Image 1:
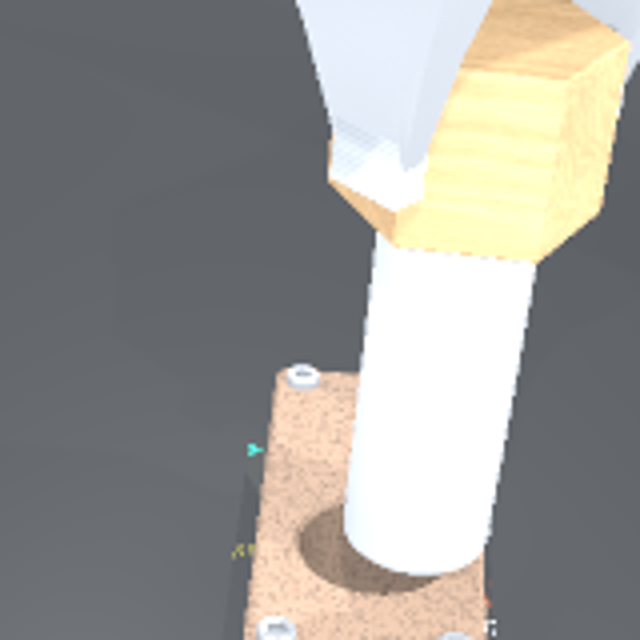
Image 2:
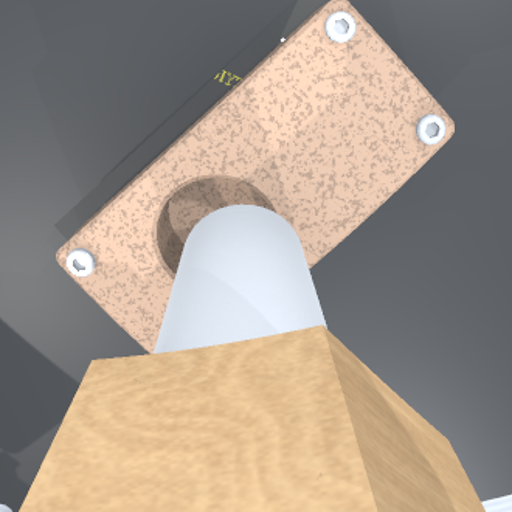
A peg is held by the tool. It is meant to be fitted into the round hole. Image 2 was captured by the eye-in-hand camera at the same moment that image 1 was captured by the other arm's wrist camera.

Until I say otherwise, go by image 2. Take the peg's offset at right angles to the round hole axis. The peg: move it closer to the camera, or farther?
Closer
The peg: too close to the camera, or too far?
Too far
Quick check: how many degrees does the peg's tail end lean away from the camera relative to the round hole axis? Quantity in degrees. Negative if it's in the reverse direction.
1
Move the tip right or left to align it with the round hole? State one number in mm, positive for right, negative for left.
-6.0
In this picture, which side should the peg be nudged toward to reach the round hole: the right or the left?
It should be nudged toward the left.
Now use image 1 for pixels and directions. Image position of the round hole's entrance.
(373, 543)
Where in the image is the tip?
(413, 535)
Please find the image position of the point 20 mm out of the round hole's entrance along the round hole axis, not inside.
(383, 454)
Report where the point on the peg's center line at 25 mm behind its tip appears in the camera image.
(430, 424)
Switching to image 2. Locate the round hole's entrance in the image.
(216, 237)
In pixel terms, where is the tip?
(242, 258)
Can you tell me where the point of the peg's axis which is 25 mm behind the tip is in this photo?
(243, 308)
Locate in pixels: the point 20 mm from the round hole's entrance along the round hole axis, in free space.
(212, 270)
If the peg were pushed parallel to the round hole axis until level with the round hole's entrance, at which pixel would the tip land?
(242, 255)
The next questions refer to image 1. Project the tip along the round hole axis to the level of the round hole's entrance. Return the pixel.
(412, 542)
